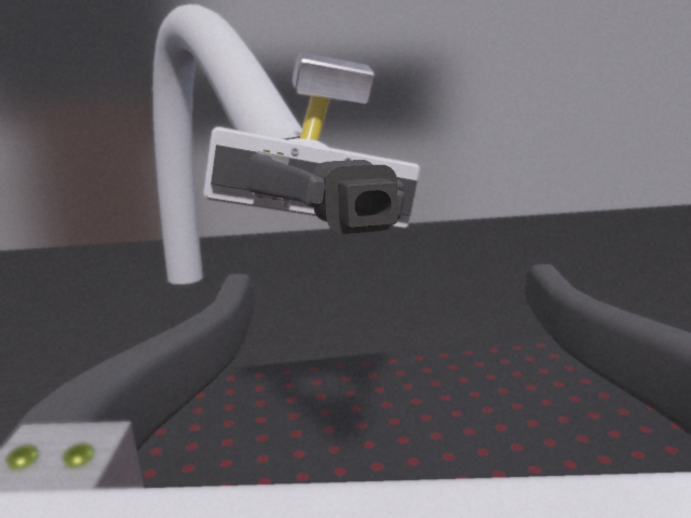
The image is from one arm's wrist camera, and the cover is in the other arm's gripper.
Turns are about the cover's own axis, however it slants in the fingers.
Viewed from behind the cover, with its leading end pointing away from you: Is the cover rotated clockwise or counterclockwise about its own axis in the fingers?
clockwise
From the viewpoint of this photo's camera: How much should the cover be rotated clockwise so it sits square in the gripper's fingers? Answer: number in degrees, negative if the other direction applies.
12.8
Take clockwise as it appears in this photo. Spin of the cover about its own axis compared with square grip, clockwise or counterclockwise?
counterclockwise
